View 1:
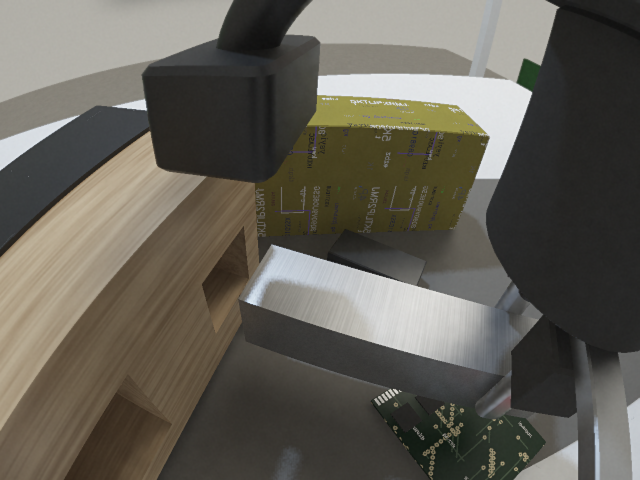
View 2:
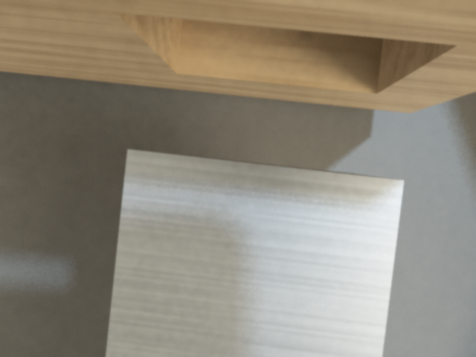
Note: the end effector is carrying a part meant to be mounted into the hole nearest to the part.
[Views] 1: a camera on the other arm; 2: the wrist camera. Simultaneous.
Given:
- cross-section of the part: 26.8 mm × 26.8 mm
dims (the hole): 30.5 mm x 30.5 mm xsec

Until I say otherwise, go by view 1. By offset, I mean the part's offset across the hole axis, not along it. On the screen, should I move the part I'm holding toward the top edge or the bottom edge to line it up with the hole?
top
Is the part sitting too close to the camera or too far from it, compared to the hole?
Too far
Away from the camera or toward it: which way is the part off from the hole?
away
